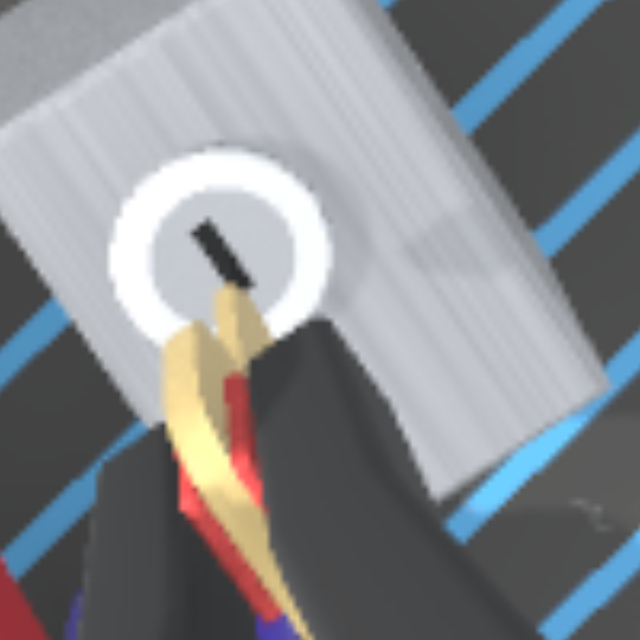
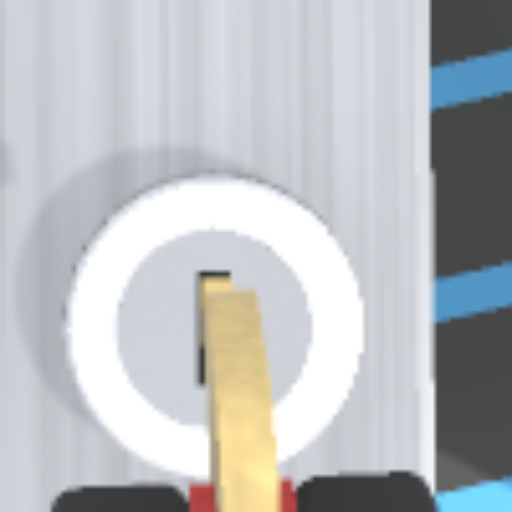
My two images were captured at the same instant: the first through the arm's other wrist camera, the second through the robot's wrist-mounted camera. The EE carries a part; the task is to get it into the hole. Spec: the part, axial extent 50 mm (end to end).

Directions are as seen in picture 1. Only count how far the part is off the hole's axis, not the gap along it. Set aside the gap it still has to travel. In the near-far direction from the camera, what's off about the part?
It's too far from the camera.

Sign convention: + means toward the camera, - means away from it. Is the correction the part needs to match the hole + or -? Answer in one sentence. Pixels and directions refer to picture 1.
The correction is +.

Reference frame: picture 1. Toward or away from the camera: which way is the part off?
Away from the camera

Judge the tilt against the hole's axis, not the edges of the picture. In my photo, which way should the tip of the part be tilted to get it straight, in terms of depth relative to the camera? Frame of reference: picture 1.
Toward the camera

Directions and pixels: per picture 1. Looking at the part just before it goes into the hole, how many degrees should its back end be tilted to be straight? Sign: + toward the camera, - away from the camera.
-4°

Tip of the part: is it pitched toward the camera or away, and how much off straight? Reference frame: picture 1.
Away, 4°

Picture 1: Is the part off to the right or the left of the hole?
It's off to the right.

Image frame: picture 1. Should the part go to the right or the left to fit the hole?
It should go to the left.
